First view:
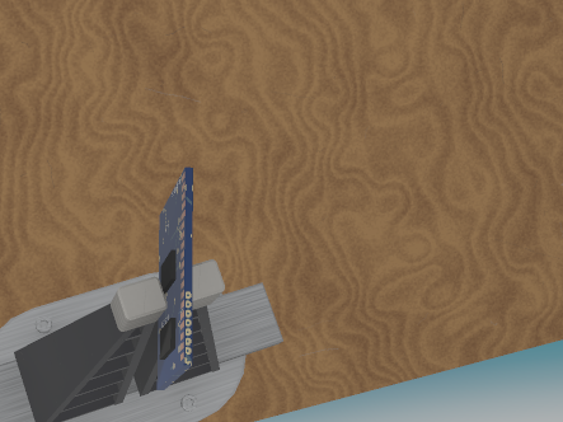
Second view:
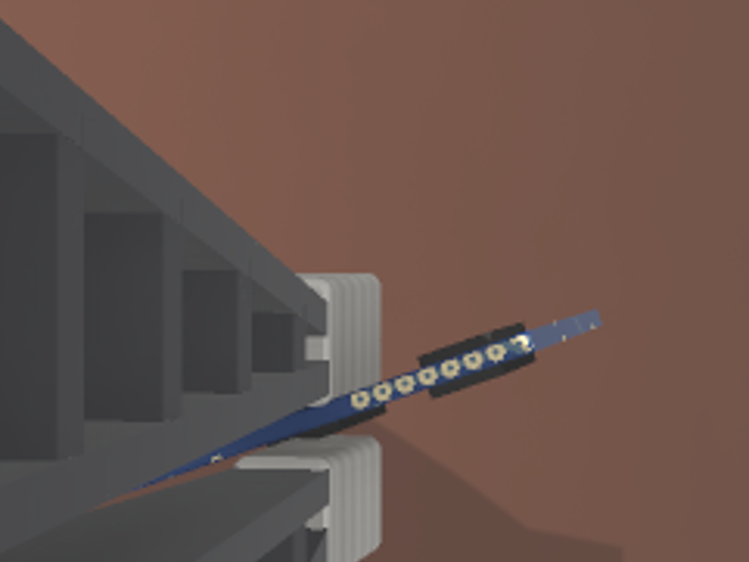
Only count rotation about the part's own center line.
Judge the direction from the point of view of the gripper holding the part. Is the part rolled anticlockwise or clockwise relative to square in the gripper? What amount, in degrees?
anticlockwise, 19 degrees
